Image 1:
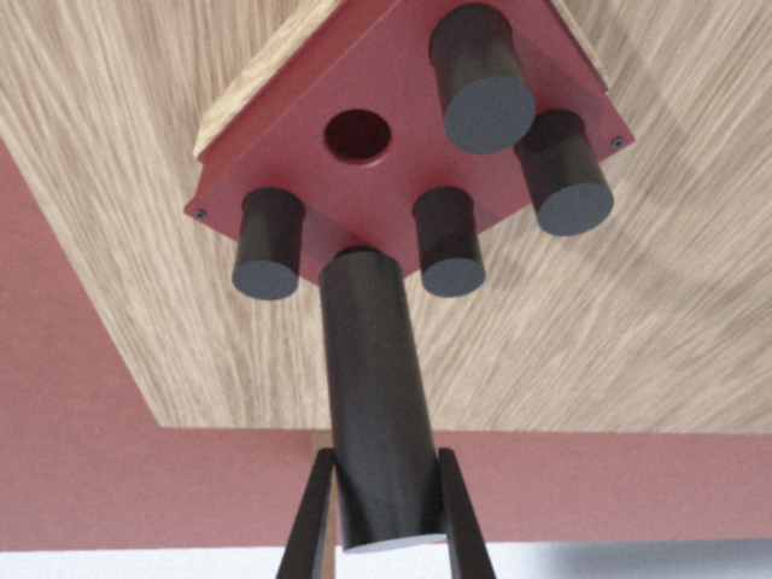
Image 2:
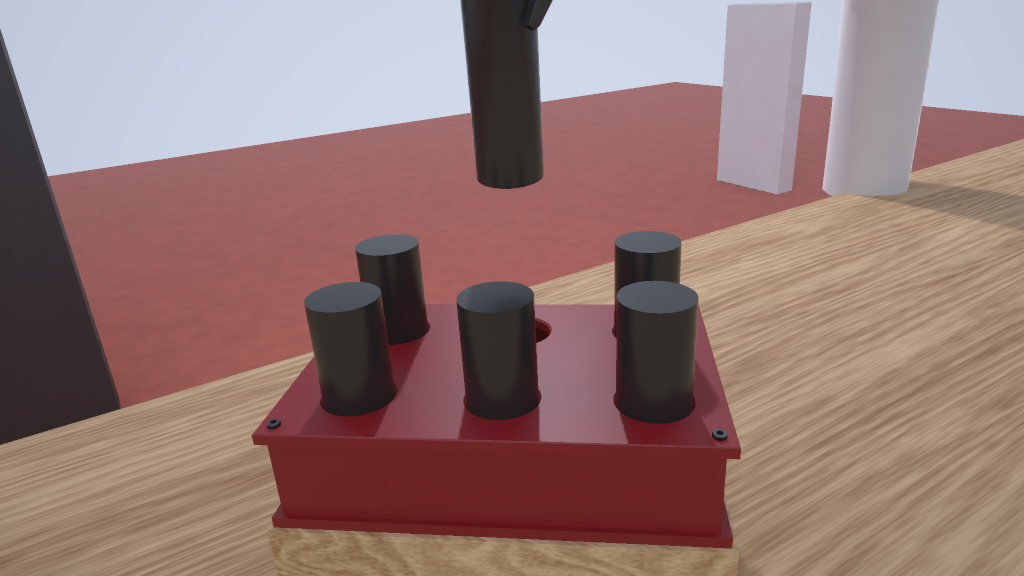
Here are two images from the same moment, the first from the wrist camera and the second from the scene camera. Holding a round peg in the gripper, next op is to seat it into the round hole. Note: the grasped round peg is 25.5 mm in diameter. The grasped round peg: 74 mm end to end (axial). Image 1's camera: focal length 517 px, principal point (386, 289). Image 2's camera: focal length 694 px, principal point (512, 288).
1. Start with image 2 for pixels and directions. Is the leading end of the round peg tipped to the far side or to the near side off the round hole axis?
Far side
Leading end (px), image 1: (360, 276)
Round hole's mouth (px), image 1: (358, 140)
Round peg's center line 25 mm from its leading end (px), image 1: (370, 351)
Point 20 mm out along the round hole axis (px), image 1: (358, 175)
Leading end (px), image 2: (510, 175)
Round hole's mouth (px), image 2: (519, 330)
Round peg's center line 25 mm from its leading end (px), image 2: (506, 110)
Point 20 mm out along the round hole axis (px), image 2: (516, 286)
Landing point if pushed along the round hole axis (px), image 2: (519, 330)
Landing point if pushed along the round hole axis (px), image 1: (358, 139)

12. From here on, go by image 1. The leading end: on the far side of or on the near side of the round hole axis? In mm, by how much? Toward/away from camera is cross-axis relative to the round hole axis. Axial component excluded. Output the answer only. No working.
Near side, 0.1 mm
